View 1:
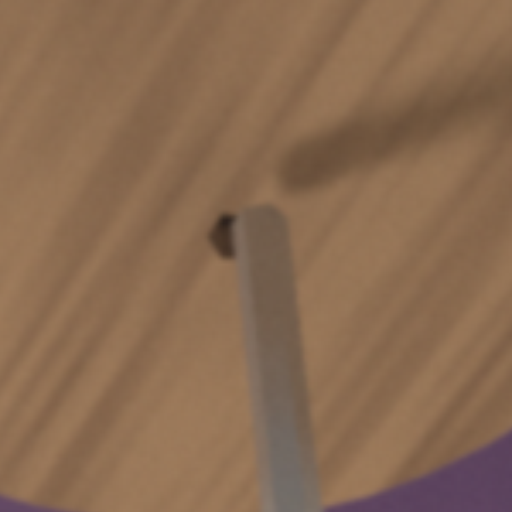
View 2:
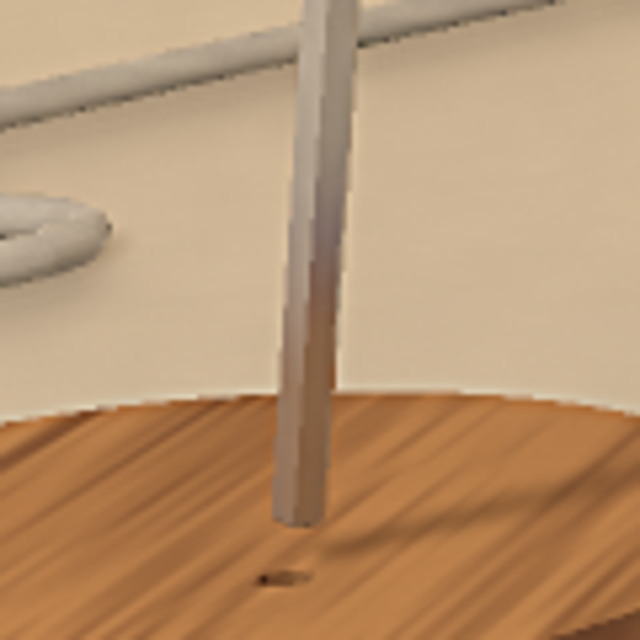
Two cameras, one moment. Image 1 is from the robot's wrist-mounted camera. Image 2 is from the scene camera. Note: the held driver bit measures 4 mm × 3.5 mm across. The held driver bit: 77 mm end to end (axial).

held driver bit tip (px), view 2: (298,516)
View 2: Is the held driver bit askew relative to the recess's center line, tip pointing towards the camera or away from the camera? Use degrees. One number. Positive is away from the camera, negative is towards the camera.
17
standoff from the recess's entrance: 0.33 cm
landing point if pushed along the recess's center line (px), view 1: (259,197)
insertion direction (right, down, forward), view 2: [0.07, 0.99, 0.07]
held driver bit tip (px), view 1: (259,219)
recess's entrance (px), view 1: (235,236)
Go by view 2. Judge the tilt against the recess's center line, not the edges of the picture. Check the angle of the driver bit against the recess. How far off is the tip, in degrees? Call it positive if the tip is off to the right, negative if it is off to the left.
-7°
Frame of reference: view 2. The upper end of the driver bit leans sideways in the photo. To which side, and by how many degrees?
Right, 7°
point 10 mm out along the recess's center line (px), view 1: (235,307)
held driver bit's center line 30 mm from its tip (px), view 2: (324,115)
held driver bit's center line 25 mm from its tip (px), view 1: (290,496)
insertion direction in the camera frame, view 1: [0.00, -0.65, 0.76]
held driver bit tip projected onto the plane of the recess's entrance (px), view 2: (302,563)
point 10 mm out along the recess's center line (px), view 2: (273,431)
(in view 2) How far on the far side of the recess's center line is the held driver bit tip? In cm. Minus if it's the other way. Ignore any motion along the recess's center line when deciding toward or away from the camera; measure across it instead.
0.34
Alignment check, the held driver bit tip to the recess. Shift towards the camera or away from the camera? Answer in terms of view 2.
towards
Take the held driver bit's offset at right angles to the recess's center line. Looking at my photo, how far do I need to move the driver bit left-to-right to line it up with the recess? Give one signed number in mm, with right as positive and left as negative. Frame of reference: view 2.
-1.2 mm
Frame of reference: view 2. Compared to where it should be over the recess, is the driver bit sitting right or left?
right
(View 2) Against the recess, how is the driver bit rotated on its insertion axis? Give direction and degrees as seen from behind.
Anticlockwise 11°
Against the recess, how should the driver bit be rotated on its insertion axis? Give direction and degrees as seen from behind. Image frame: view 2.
Clockwise 11°
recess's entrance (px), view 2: (285,578)
